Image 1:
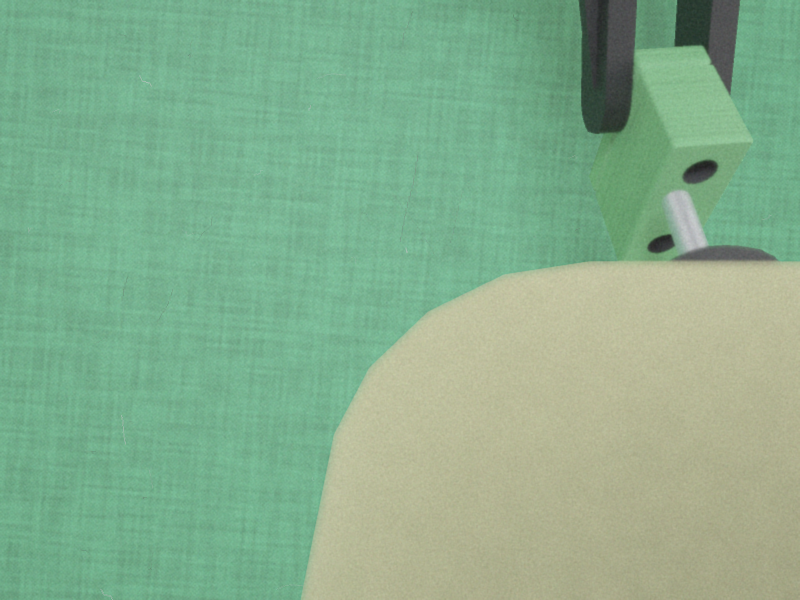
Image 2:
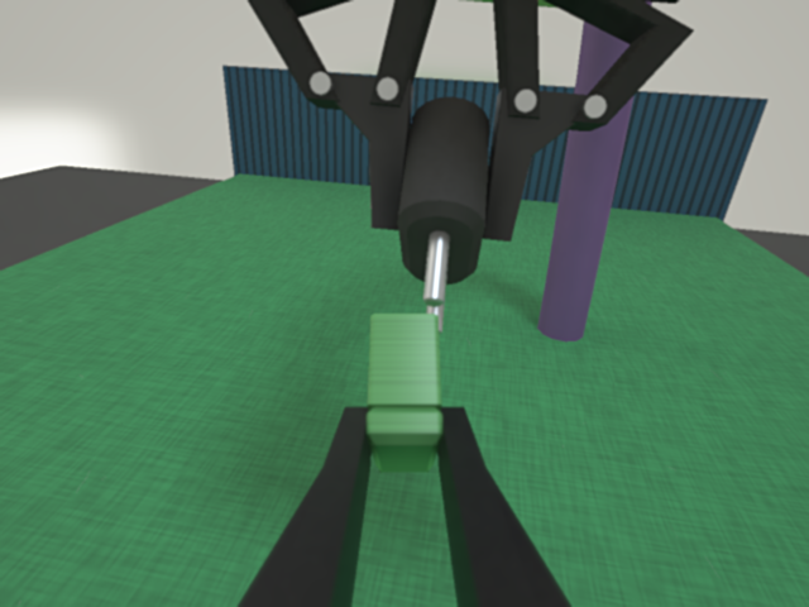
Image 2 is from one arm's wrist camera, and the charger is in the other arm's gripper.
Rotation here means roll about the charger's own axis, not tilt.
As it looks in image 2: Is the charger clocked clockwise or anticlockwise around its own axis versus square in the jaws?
anticlockwise
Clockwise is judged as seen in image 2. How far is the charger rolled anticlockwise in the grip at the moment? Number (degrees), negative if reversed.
+3
